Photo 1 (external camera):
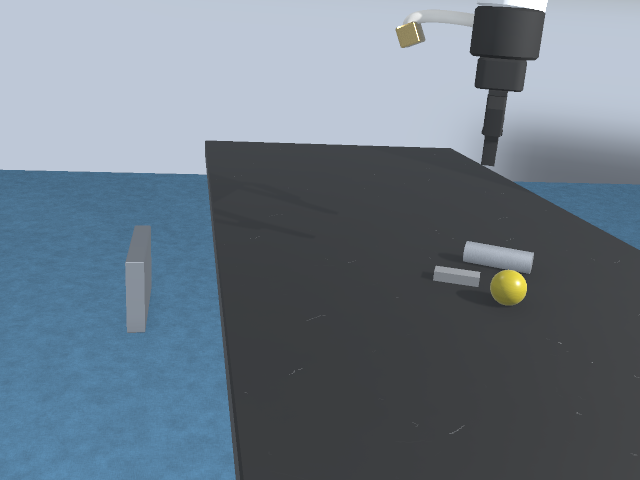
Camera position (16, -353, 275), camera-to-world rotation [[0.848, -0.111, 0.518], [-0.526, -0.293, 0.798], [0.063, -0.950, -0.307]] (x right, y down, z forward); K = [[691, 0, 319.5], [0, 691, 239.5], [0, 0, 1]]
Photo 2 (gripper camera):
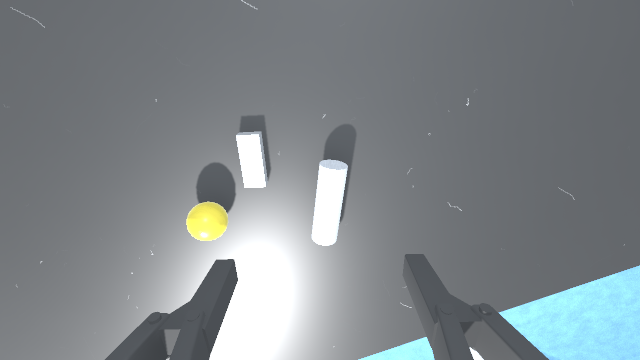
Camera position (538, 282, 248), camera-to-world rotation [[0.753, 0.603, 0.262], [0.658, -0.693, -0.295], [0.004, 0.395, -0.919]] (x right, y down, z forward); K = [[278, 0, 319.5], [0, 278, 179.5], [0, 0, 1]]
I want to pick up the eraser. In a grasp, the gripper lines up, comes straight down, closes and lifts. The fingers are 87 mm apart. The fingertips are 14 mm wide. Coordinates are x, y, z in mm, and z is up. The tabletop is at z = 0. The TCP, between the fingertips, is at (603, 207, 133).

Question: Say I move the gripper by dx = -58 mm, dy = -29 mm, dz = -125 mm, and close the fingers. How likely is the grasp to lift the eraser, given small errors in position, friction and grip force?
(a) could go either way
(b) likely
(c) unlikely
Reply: a
